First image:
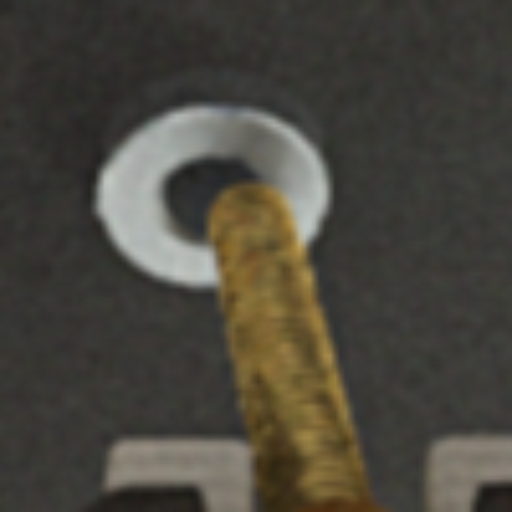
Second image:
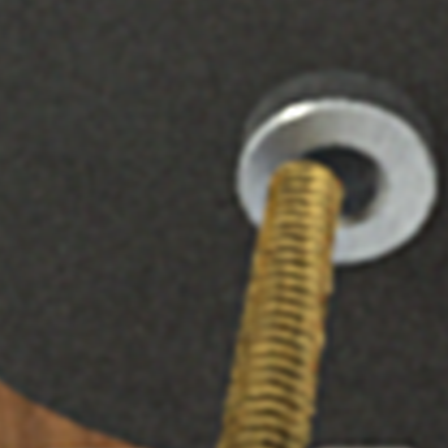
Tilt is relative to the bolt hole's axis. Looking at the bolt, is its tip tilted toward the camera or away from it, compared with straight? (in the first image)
away

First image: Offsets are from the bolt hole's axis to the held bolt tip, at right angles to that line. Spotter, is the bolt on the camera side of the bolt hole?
No

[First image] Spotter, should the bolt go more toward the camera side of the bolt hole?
Yes

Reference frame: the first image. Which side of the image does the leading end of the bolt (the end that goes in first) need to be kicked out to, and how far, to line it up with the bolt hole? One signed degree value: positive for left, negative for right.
-5°

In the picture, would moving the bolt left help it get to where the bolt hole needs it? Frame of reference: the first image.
Yes

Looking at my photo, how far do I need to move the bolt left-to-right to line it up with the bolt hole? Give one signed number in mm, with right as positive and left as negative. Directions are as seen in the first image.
-3.3 mm

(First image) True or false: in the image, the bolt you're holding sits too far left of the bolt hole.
False
